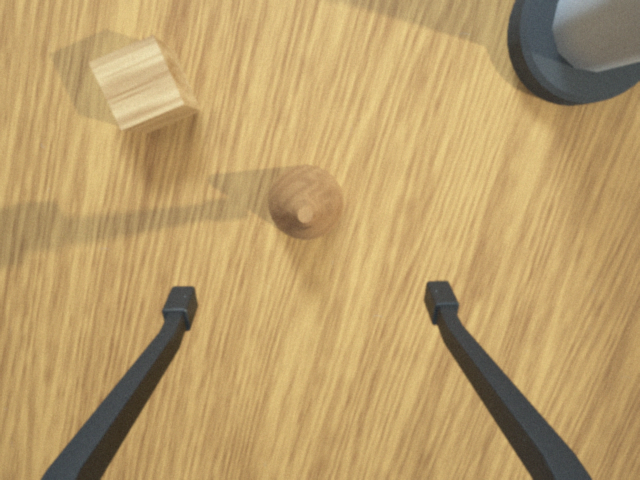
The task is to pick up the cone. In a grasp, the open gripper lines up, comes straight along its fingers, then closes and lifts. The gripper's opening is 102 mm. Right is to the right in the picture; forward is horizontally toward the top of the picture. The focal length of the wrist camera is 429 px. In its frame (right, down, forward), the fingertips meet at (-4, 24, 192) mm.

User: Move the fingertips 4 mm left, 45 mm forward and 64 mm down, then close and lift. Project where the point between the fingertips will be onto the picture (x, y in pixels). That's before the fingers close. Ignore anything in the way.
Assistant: (303, 182)

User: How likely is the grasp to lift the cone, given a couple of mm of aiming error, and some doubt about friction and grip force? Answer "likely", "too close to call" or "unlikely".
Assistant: unlikely

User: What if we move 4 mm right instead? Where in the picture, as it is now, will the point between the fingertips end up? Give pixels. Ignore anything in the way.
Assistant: (321, 293)

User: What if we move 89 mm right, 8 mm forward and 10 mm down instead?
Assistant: (498, 269)

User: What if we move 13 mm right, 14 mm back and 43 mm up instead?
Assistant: (350, 370)

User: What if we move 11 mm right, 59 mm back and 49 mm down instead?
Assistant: (330, 362)

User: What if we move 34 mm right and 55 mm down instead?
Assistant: (370, 262)

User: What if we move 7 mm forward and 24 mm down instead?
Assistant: (311, 264)

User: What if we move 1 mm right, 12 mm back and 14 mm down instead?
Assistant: (313, 308)

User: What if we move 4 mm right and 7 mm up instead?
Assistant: (320, 298)
